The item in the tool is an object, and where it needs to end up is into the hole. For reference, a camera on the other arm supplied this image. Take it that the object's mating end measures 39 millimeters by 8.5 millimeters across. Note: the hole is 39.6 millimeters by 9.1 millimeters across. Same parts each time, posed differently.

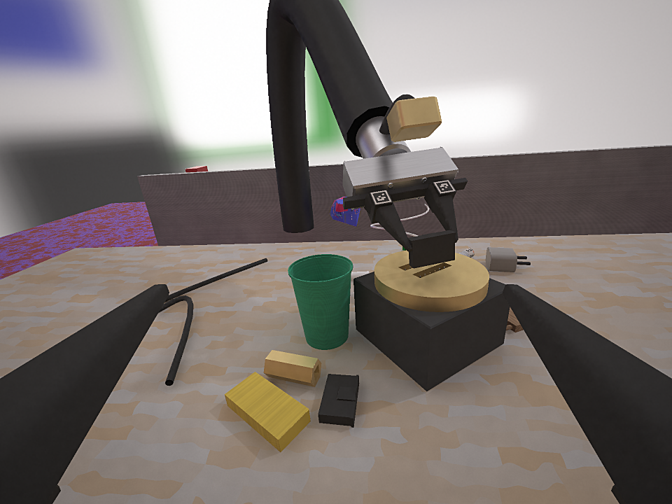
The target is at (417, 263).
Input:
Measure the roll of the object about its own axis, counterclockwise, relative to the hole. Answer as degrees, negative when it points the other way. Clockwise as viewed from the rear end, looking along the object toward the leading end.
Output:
-19.0
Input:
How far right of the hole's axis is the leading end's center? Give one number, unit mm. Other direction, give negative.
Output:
12.6
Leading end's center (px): (432, 262)
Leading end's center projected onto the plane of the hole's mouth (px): (431, 269)

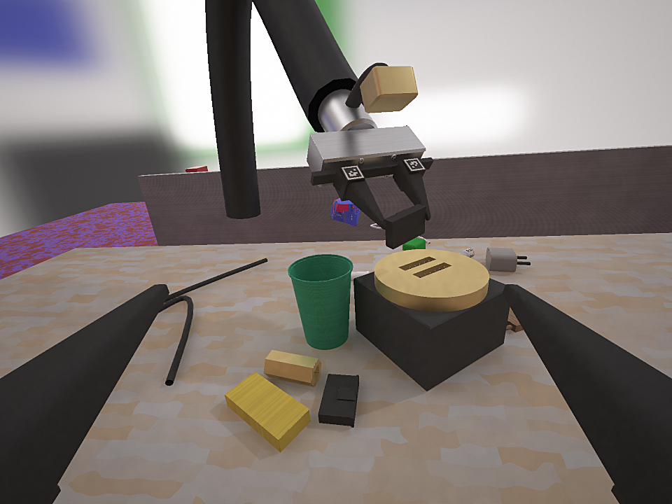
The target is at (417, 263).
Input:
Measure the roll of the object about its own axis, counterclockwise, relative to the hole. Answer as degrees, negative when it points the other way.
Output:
4.6
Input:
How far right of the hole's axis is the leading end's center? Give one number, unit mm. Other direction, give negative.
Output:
-11.0
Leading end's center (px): (405, 239)
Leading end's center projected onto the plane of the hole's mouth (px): (405, 269)

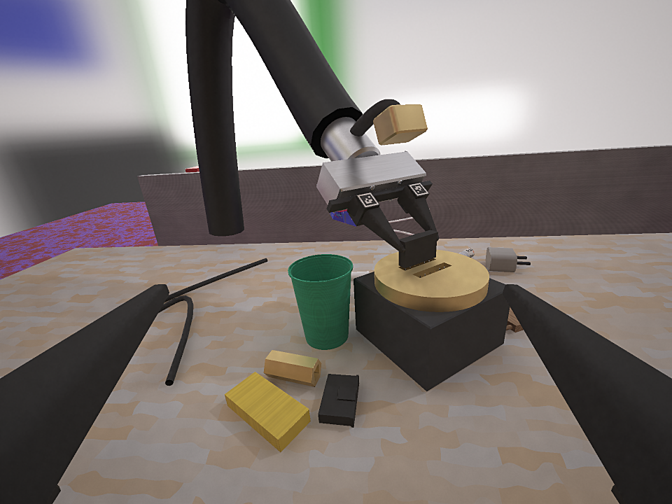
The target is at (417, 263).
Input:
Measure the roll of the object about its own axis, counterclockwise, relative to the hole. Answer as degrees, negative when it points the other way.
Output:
0.0
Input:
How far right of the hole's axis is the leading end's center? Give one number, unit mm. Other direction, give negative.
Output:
-0.1
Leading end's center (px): (417, 261)
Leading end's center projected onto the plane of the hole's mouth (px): (417, 263)

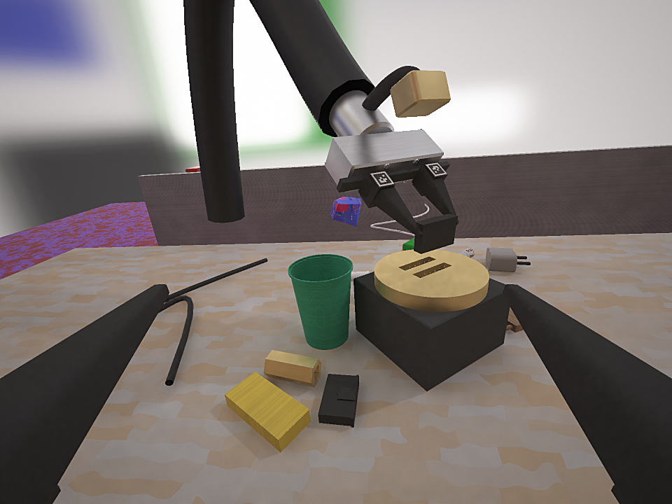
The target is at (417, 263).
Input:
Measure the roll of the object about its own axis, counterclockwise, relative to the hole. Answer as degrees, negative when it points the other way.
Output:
-0.2
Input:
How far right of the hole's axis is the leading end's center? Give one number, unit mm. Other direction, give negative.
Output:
13.5
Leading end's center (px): (434, 247)
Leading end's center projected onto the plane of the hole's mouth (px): (432, 270)

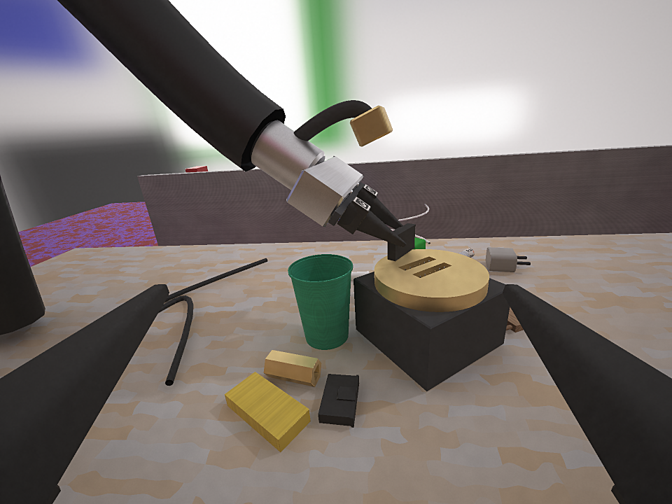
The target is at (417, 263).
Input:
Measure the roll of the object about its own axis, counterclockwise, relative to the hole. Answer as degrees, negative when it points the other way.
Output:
19.4
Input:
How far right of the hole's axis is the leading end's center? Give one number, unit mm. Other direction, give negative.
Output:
-15.3
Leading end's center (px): (401, 253)
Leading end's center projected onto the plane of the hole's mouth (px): (401, 256)

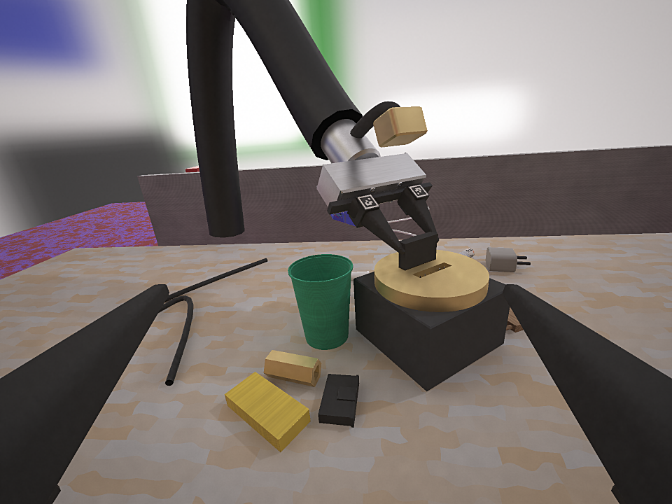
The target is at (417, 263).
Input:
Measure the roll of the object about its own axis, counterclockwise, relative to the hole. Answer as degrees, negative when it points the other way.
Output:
0.0
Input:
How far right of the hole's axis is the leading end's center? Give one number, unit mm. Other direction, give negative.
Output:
0.0
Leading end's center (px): (417, 263)
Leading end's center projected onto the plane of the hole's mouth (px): (417, 263)

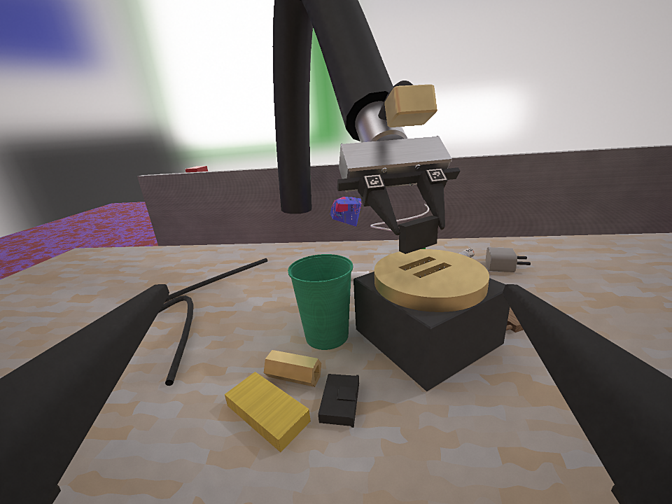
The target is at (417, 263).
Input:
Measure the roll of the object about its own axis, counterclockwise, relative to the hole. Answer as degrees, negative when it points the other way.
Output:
0.0
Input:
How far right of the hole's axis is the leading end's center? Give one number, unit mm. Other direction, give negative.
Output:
0.2
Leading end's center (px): (418, 247)
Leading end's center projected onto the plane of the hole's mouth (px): (417, 263)
